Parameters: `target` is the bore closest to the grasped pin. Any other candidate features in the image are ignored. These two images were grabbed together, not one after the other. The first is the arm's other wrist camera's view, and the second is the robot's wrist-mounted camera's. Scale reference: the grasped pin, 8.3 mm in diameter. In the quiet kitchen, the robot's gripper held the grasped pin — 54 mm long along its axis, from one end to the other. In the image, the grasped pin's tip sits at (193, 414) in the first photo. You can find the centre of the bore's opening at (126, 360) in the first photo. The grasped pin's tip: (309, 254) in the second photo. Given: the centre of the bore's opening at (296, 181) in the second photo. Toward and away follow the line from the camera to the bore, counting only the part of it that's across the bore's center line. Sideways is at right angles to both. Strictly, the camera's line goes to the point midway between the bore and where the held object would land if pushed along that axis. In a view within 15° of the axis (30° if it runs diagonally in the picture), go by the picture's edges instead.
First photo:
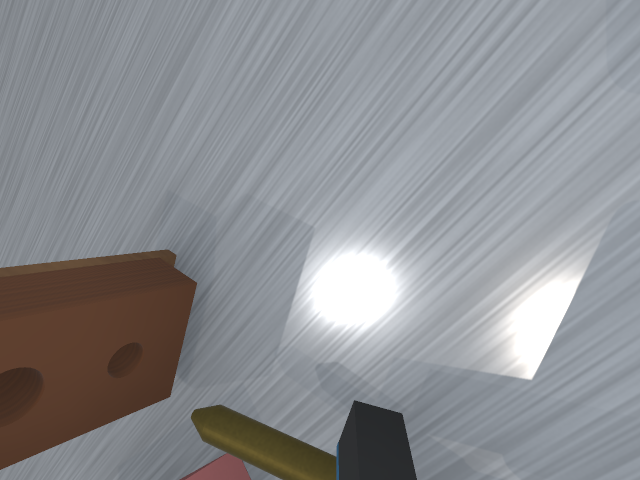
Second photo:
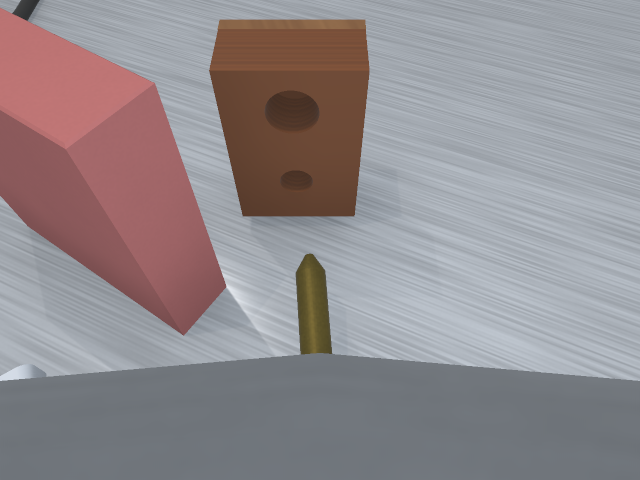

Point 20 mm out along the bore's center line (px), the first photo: (173, 403)
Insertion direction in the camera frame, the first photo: [-0.78, -0.39, 0.49]
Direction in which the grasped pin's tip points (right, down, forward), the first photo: [-0.92, -0.29, 0.28]
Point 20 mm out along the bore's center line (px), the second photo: (294, 232)
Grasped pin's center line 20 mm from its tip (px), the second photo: (314, 326)
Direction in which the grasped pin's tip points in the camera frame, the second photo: [-0.08, -0.94, 0.32]
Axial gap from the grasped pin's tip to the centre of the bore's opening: 29 mm
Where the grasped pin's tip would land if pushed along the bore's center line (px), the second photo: (310, 176)
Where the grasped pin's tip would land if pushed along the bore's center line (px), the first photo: (120, 348)
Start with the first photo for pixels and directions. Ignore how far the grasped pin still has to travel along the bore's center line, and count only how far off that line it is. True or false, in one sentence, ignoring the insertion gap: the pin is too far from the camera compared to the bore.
False, it is not too far from the camera.
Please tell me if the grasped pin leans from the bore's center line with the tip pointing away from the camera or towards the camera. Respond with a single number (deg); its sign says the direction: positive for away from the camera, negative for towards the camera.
-7
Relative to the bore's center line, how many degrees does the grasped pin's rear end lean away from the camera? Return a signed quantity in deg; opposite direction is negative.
+7
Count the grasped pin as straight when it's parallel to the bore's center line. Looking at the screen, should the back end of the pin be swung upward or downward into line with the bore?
downward
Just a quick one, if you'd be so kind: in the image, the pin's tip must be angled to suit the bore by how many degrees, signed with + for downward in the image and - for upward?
-14°
